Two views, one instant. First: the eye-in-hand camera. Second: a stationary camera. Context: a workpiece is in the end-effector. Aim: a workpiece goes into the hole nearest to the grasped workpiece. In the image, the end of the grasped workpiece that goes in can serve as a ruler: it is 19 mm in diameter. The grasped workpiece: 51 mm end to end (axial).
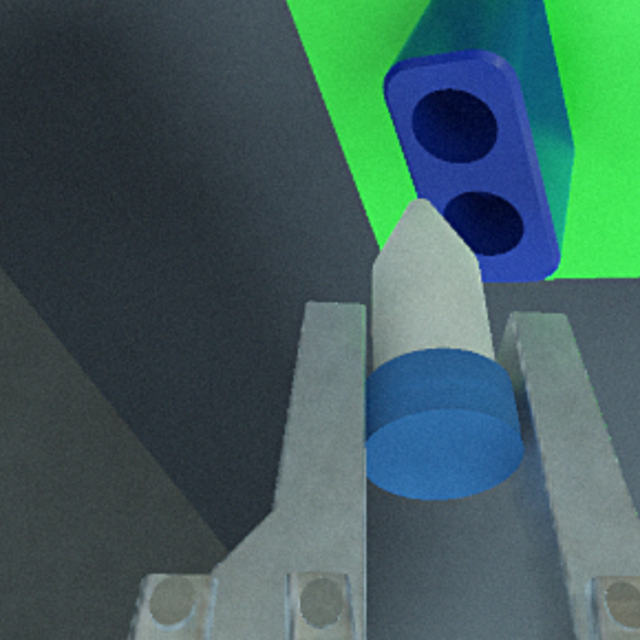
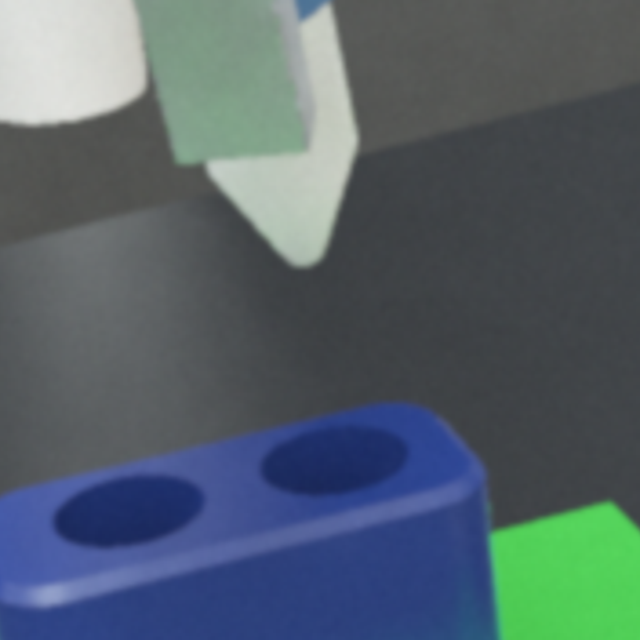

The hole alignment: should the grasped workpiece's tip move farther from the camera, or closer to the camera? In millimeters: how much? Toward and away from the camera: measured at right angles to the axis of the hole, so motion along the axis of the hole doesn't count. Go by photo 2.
closer, 1 mm
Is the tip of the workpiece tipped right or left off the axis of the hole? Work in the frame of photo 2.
right
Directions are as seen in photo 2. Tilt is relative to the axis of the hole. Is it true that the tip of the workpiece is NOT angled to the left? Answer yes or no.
yes
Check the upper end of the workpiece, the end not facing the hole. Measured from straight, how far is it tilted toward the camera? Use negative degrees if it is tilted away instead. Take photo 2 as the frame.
18°
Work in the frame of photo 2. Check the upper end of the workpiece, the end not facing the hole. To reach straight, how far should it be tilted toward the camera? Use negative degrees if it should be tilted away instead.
-18°
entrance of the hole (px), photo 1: (454, 127)
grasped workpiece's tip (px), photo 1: (419, 207)
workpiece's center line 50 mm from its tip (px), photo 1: (441, 451)
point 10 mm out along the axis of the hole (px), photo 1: (444, 151)
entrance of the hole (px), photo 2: (333, 459)
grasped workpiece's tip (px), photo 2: (304, 253)
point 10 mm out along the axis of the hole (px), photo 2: (325, 391)
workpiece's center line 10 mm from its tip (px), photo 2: (291, 193)
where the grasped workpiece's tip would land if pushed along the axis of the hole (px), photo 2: (331, 457)
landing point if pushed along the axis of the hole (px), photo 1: (451, 128)
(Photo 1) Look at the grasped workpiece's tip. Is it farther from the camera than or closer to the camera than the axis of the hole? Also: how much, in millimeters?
farther, 1 mm
